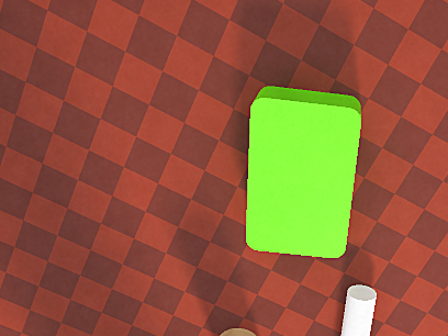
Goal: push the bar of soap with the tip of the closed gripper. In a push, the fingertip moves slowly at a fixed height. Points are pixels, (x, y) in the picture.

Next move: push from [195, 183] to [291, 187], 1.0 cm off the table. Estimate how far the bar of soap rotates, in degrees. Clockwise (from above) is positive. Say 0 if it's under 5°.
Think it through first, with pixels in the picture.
In the picture, it goes mostly right.
The center of mass is at [302, 174].
The push's line passes below the center of mass.
Pushing right, below the center of mass, turns it counterclockwise.
Answer: -17
